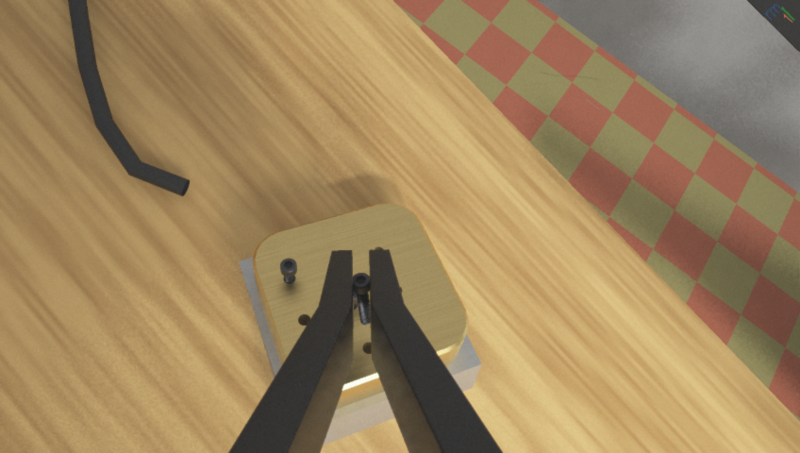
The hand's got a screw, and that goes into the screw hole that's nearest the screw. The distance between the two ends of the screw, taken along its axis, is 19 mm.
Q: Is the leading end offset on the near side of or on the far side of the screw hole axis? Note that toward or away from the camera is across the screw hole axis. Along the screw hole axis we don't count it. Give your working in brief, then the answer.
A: Leading end at (365,320), screw hole at (368,347)
Gap along the axis ≈ 9.9 mm
Pushed straight in, it lands at (363,335)
Its miss has a component of 11.1 px to the far side
Scale that way ≈ 3.39 px/mm
Offset = 11.1 / 3.39 = 3.3 mm
Final answer: far side
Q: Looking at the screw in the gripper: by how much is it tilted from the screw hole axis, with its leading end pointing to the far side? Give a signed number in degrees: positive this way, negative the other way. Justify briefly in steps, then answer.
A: Leading end at (365,320)
10 mm back along its center line: (363,300)
If it were straight, that would be at (368,303)
The difference has a component of 2.4 px to the far side
At about 3.57 px/mm, that's 2.4 / 3.57 = 0.7 mm
Its tail end leans asin(0.7 / 10) = 4° that way, so its leading end points to the near side
Final answer: -4
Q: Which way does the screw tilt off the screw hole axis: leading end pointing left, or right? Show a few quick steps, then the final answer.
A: Leading end at (365,320)
10 mm back along its center line: (363,300)
If it were straight, that would be at (368,303)
The difference has a component of 5.3 px left
At about 3.98 px/mm, that's 5.3 / 3.98 = 1.3 mm
Its tail end leans asin(1.3 / 10) = 7° that way, so its leading end points right
Final answer: right
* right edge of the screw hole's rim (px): (375,348)
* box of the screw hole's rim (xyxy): [362, 341, 375, 353]
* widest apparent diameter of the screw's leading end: 11 px
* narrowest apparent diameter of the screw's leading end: 10 px
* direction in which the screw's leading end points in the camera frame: [0.02, 0.62, 0.78]
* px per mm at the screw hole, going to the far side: 3.4
